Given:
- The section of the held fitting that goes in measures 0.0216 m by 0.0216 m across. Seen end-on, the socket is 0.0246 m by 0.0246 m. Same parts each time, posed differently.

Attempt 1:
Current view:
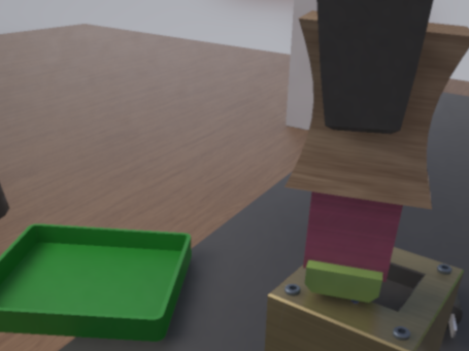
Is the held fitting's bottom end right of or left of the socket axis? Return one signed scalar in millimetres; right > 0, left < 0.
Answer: -10
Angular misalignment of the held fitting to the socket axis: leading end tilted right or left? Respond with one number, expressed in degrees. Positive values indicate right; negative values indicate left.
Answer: -0.6
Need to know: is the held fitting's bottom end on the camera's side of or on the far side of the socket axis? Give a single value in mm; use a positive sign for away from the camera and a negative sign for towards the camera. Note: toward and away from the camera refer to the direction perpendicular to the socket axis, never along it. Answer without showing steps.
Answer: -8
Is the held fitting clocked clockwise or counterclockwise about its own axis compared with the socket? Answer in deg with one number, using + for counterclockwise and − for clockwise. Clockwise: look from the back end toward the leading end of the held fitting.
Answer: +20.0

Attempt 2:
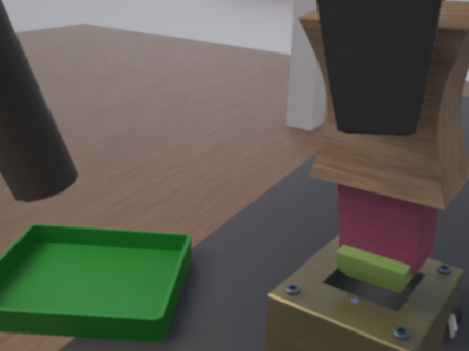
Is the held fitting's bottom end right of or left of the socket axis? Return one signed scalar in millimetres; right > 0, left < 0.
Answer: +2
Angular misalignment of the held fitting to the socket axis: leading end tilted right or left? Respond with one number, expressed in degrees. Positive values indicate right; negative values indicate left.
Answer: +6.9
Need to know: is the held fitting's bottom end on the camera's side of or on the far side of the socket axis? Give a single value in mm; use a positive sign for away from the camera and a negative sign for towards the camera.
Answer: -3
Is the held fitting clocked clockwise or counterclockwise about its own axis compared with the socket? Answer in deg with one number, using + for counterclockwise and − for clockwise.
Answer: -3.1

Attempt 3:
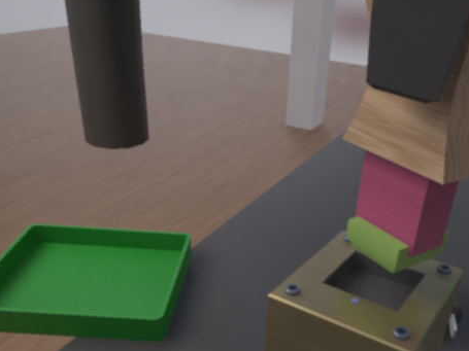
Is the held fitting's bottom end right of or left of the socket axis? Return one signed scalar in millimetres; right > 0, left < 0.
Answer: +4
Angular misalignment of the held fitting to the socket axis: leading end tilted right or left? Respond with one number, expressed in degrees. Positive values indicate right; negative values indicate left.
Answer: +0.2
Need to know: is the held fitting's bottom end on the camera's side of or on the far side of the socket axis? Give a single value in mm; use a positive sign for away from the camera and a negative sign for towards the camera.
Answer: +4
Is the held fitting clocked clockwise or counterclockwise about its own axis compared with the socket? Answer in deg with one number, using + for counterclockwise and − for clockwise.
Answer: -23.6

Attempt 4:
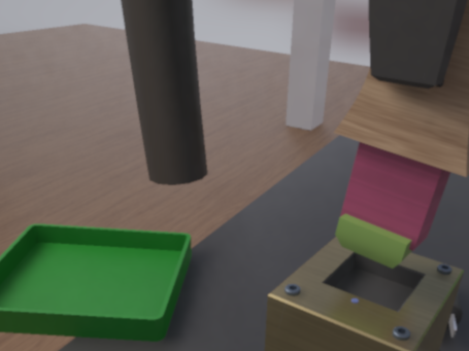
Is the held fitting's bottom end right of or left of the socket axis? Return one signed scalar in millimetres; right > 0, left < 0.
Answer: -1
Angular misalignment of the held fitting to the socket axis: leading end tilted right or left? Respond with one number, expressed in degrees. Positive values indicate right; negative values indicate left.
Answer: -5.7
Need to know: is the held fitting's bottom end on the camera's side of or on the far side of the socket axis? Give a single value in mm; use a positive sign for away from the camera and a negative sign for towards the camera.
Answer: +2
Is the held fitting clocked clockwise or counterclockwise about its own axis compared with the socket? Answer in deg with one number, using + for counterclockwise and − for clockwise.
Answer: -0.7

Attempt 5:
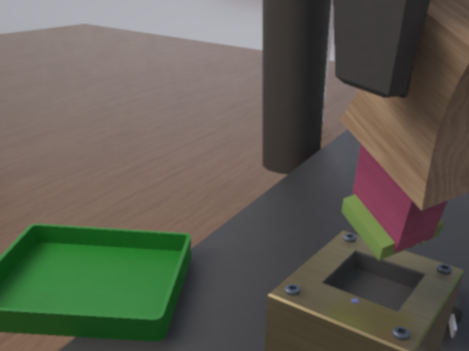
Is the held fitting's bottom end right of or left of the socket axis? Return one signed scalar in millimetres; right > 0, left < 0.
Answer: +1
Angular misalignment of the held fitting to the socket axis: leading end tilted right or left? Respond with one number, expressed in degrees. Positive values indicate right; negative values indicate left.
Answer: -2.7
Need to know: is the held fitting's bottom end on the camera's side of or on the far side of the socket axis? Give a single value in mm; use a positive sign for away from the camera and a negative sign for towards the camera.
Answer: +5
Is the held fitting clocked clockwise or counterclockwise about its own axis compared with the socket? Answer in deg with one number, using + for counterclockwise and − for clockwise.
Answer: -31.0

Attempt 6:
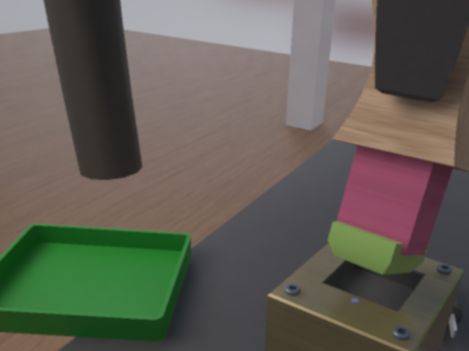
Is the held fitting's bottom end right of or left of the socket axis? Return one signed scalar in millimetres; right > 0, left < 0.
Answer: -2
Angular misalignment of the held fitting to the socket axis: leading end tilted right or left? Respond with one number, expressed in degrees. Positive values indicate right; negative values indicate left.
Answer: -5.7
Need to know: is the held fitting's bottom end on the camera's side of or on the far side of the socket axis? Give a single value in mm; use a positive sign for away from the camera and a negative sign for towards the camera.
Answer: -6
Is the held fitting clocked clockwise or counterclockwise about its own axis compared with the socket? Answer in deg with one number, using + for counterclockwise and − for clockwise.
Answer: -12.2

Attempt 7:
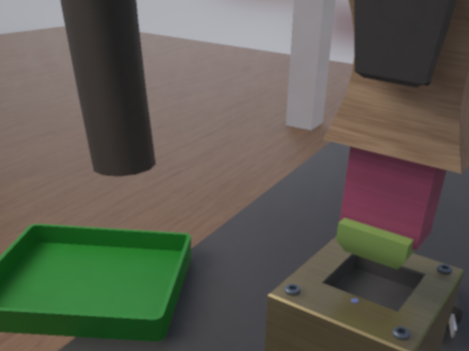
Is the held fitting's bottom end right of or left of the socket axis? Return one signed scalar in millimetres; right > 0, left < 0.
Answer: 0
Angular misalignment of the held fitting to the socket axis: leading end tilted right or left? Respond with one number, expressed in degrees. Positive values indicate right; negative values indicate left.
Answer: 0.0
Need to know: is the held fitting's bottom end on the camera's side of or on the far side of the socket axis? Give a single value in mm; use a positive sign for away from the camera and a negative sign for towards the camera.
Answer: 0
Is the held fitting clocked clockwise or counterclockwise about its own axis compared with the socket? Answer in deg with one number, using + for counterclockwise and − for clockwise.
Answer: 0.0
